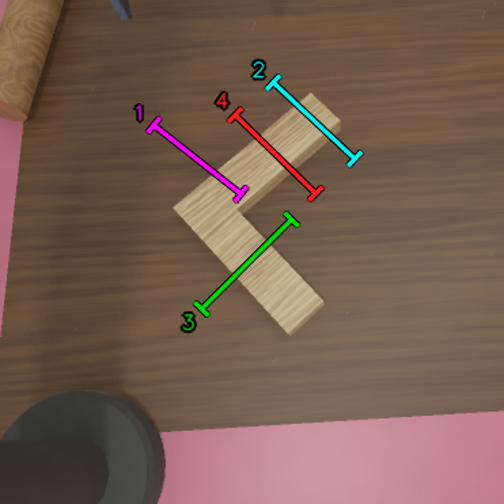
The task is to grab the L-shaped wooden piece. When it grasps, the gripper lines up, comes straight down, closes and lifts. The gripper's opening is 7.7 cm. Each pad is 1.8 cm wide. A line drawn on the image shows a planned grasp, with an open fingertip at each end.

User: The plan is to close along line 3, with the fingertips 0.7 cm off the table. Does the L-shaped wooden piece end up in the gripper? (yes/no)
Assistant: yes
